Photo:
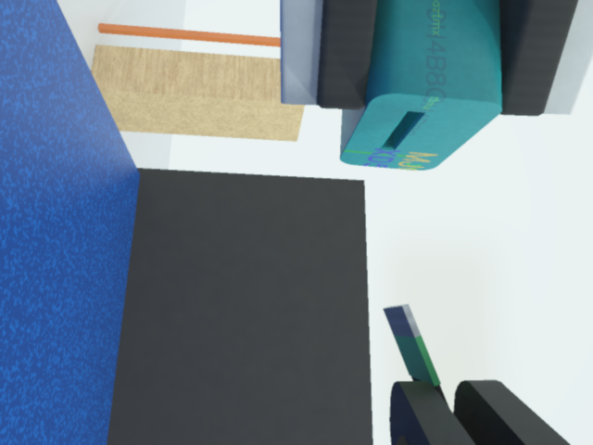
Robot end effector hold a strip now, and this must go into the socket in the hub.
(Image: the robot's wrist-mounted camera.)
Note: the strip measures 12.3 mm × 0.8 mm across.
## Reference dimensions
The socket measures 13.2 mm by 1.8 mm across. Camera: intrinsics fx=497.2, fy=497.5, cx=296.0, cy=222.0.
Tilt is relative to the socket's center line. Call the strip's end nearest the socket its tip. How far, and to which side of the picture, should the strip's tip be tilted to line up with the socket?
23° to the right
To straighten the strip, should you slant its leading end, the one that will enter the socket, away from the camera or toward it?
away
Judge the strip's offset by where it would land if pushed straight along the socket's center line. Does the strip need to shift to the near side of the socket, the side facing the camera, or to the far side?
near
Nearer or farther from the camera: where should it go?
nearer
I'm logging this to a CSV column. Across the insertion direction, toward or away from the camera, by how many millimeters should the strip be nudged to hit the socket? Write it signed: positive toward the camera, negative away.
3.6
